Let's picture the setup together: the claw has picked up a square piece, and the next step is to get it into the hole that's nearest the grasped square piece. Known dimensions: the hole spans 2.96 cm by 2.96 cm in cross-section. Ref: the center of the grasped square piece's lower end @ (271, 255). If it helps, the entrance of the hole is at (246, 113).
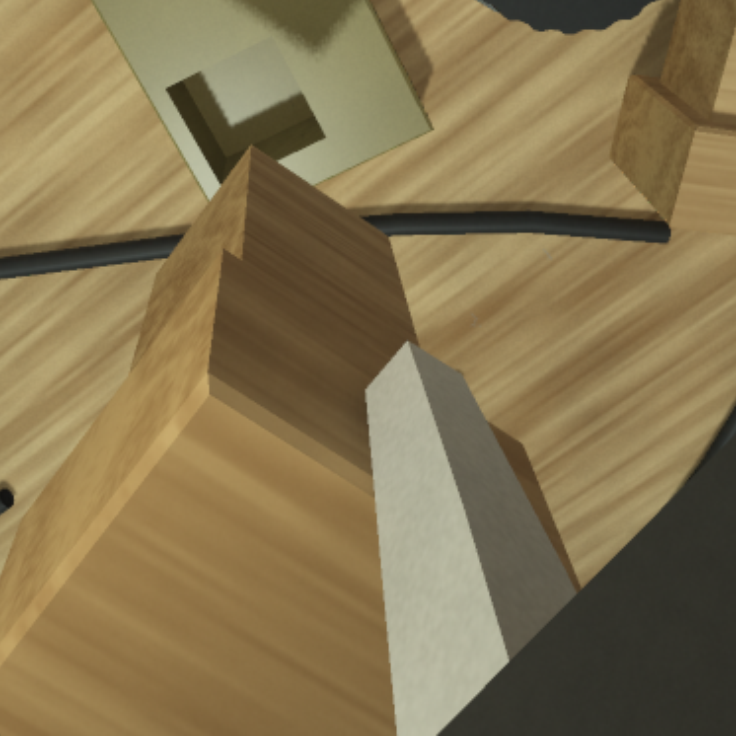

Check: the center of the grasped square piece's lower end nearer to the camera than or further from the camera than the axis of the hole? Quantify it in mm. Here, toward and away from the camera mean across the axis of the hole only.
0.7 mm further

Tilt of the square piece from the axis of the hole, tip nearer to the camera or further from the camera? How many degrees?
3 deg further

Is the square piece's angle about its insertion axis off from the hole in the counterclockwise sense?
Yes.

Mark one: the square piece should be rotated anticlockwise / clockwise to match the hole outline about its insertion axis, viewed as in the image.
clockwise
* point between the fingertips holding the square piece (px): (270, 541)
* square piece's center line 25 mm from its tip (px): (271, 330)
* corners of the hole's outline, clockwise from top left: (165, 88), (271, 35), (326, 137), (221, 187)
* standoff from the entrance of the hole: 69.5 mm
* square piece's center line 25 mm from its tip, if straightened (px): (270, 337)
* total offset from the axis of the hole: 7.1 mm
